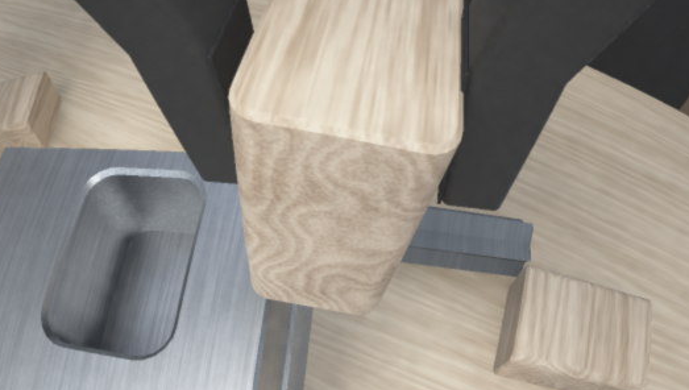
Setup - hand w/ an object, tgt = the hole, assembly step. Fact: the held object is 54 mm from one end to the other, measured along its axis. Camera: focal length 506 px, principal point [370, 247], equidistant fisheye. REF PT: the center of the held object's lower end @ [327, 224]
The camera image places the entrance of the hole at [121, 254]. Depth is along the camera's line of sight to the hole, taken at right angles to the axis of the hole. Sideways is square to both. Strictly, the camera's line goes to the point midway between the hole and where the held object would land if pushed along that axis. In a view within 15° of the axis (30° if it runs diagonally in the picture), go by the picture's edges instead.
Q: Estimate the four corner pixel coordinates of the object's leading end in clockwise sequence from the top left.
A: [289, 147], [392, 166], [373, 315], [252, 293]

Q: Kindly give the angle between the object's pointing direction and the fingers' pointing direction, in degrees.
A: 9.5 deg

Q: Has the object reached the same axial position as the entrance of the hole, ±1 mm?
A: no

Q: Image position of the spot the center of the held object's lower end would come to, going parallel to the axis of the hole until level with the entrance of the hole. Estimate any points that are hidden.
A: [328, 236]

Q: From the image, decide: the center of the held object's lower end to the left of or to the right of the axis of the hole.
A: right

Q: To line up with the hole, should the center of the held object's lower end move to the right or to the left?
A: left

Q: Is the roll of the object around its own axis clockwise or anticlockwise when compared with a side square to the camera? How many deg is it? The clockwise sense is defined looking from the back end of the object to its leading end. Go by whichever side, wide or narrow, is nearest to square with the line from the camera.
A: clockwise, 0.8 deg

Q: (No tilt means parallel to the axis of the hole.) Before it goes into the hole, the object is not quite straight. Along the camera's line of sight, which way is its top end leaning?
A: Toward the camera

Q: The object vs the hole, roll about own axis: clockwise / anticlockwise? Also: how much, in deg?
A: clockwise, 2.9 deg

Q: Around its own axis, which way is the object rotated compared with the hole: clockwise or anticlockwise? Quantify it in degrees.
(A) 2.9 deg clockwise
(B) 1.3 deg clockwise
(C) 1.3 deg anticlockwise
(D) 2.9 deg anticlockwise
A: A
